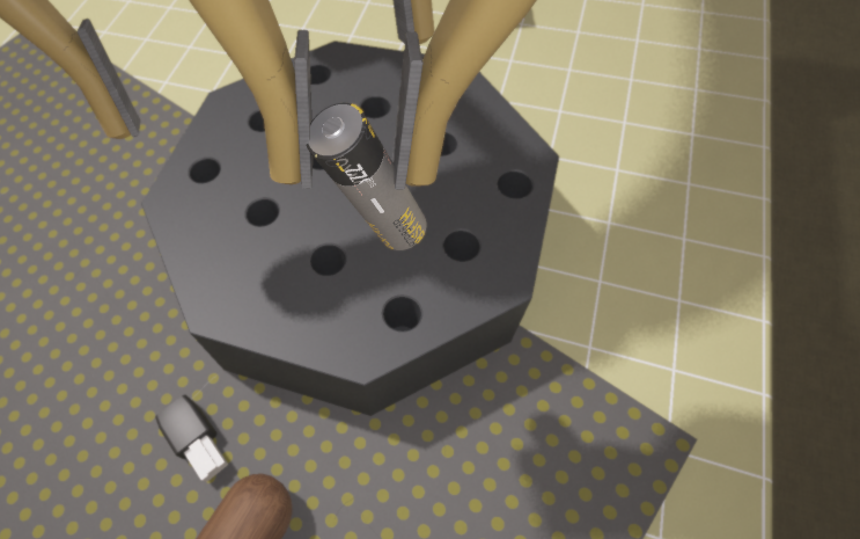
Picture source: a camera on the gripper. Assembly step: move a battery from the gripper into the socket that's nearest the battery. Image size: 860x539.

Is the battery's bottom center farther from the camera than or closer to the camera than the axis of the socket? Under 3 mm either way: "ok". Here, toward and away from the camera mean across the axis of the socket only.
ok
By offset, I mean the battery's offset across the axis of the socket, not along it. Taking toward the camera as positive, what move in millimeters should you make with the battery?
-1.7 mm
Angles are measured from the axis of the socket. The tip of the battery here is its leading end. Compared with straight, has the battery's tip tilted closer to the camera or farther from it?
Farther from the camera.
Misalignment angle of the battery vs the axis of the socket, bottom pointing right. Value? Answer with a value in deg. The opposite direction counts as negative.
17
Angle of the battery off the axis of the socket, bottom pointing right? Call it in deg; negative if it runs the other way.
17
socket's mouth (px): [402, 313]
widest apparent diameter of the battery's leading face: 49 px
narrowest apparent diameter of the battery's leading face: 41 px
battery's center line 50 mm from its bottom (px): [334, 129]
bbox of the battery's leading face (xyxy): [380, 206, 426, 250]
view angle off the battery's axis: 31 deg
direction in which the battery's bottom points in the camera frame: [0.39, 0.35, 0.86]
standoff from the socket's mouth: 63.9 mm
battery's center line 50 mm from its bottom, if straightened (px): [403, 98]
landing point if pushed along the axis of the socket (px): [402, 316]
